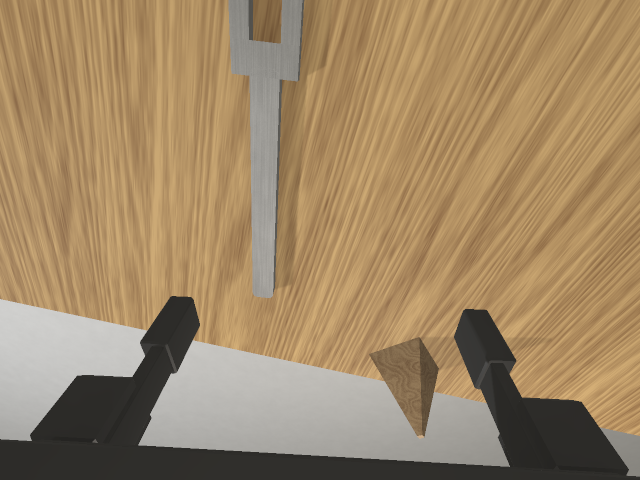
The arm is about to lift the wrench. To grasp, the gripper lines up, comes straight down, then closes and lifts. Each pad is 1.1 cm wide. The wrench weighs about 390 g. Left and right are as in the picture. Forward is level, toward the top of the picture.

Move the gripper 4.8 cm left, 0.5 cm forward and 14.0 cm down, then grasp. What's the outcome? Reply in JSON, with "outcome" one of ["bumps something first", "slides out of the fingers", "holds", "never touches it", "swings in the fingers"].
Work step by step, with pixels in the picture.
Open fingertips: (205, 165) and (326, 169)
Their height above the table: 0.6 cm
Way in: clear.
The fingers overlap it by 0.5 cm from their tips.
Width at the pads: 1.8 cm
Once gripped, the pads press on it about 5° from head-on.
Weight: about 390 g
Center of mass: (265, 166), 0.0 cm horizontally from the middle of where it's gripped
The pads can hold that.
Answer: {"outcome": "holds"}

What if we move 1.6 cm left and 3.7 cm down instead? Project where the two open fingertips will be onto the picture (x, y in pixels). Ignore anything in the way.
(194, 250) and (392, 258)

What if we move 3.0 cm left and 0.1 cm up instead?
(110, 310) and (367, 322)
